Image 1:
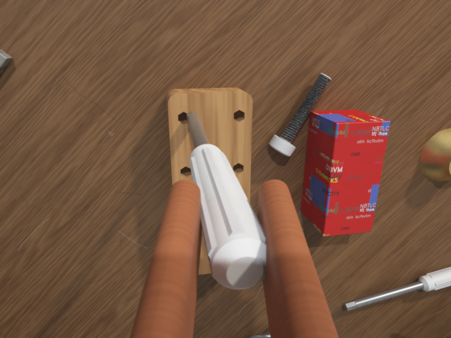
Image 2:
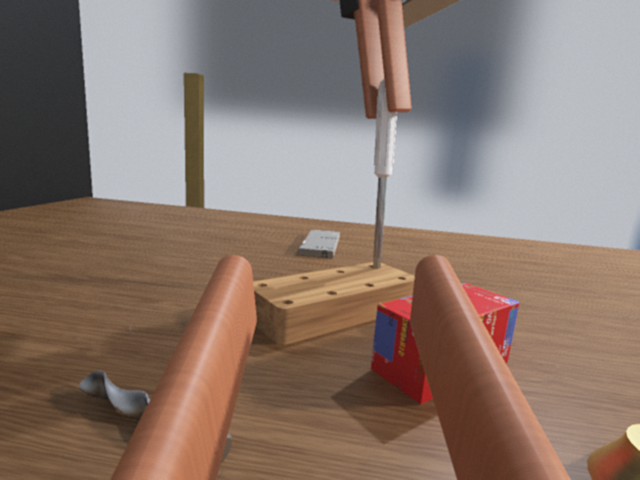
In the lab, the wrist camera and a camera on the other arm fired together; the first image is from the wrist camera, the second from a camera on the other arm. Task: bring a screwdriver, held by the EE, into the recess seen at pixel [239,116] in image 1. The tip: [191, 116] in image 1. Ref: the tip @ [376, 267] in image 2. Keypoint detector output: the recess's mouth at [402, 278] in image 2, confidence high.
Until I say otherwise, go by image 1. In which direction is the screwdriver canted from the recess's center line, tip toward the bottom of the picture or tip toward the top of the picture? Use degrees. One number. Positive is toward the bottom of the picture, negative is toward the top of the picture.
-1
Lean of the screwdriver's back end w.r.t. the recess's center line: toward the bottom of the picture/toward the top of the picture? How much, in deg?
down, 1 degree
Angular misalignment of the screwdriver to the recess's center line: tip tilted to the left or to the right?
right
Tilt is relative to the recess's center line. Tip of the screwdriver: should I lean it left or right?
Left.
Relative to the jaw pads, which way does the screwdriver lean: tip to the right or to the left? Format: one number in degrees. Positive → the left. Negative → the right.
9
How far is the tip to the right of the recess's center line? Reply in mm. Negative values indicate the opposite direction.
-31.9
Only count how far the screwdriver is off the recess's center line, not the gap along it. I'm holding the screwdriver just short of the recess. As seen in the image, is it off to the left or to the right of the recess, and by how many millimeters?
To the left, 31.9 mm
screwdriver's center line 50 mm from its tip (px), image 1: [199, 138]
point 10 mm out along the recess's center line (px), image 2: [403, 267]
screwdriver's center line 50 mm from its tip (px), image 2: [380, 212]
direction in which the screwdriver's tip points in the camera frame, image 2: [-0.03, 0.97, 0.23]
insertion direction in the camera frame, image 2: [-0.07, 0.97, 0.24]
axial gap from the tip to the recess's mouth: 0.3 mm
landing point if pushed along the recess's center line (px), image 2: [376, 267]
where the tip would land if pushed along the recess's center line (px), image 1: [191, 116]
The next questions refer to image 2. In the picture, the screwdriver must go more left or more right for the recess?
More right
